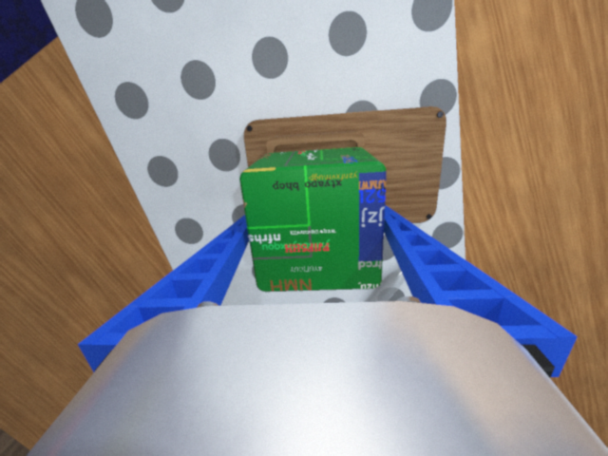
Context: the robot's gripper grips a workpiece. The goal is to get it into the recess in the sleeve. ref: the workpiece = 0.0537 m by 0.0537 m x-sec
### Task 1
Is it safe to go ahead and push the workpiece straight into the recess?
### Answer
Yes. It's lined up and straight, so push it straight in.
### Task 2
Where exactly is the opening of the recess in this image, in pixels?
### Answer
(317, 183)
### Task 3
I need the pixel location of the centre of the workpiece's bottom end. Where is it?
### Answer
(316, 199)
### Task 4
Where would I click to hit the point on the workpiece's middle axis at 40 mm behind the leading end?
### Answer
(315, 227)
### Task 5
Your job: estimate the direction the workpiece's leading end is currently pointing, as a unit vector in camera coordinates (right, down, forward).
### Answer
[0.05, -0.38, 0.92]
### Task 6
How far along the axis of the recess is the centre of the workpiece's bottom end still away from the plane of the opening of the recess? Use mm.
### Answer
Hard to tell from nearly end-on: probably 28 to 48 mm. A look from the side would settle it.
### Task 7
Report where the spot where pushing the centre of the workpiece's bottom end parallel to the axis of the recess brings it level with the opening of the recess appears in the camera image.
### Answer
(316, 183)
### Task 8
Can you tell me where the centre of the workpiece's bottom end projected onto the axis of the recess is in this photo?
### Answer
(316, 200)
